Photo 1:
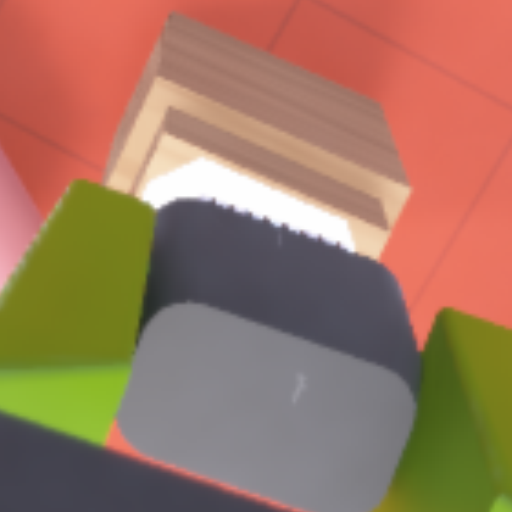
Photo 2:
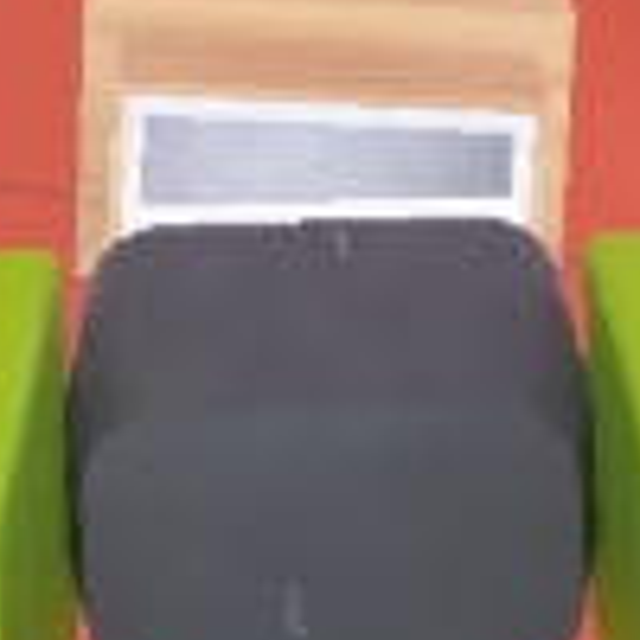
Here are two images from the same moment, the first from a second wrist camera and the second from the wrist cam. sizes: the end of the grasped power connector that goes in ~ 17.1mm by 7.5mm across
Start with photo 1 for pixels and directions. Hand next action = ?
Roll the grasped power connector 5° clockwise, as seen from its back end. Move the grasped power connector 1 mm left and 1 mm farther from the camera. Then push it straight in.

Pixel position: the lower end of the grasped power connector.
[259, 261]

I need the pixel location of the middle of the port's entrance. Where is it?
[250, 240]

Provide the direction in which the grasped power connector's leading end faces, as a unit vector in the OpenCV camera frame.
[0.03, -0.14, 0.99]

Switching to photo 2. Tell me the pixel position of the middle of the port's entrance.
[325, 202]

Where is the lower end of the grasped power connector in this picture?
[322, 282]

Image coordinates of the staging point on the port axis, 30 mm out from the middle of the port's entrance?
[335, 457]

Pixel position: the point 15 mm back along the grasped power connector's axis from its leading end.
[327, 412]

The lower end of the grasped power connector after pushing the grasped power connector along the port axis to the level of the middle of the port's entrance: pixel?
[320, 225]

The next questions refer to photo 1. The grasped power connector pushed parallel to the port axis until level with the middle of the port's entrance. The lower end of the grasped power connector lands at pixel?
[257, 229]

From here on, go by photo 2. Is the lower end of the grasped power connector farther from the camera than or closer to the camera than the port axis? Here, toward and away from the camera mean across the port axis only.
Farther

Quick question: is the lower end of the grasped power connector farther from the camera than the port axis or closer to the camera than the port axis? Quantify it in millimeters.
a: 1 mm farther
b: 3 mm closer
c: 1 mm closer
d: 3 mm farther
a
